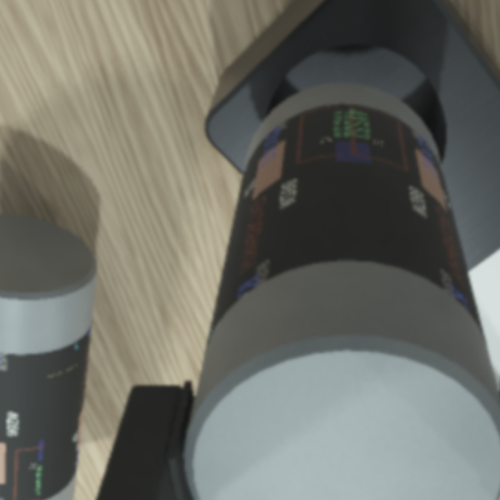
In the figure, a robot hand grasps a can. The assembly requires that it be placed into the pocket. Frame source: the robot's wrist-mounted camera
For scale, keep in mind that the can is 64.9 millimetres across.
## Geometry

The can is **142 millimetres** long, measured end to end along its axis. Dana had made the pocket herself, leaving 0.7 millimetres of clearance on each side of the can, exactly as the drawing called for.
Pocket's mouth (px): (355, 142)
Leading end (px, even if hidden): (342, 181)
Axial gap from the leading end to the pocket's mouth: 32 mm
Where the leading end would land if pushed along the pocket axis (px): (342, 145)
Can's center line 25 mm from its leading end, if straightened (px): (343, 215)
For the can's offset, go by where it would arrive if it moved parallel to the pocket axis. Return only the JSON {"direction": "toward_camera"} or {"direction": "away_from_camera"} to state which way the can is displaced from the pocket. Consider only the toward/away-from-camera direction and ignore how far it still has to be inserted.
{"direction": "away_from_camera"}
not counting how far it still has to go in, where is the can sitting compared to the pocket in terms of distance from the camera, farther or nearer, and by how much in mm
farther, 1 mm
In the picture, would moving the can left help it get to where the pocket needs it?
No
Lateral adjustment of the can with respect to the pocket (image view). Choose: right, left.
Right
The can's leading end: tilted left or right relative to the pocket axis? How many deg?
0 deg
